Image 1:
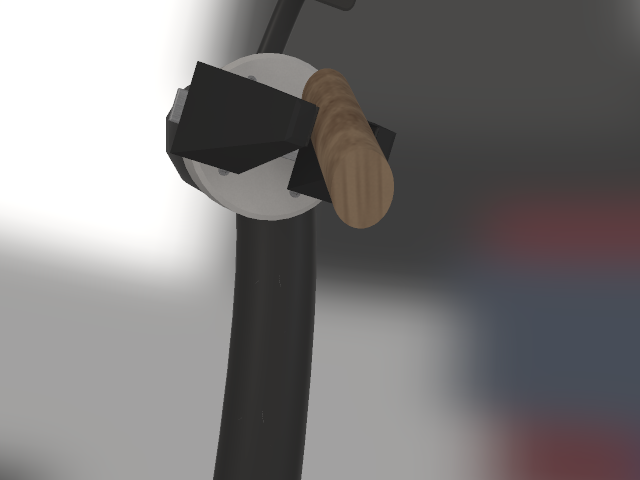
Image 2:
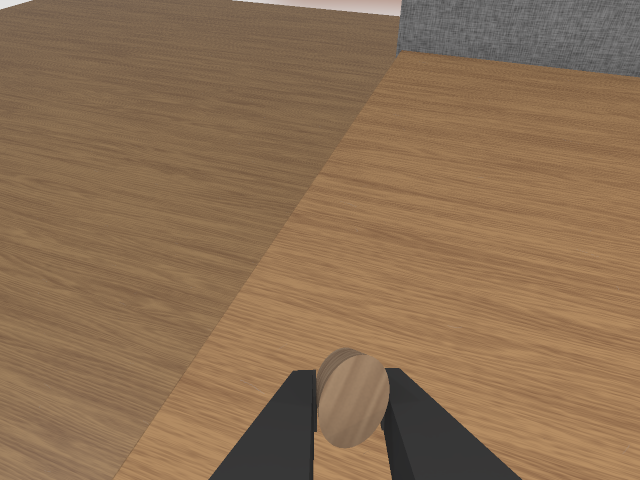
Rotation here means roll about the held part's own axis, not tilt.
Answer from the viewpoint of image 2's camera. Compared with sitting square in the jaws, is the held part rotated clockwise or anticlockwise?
Clockwise
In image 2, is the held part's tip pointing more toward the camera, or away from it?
Away
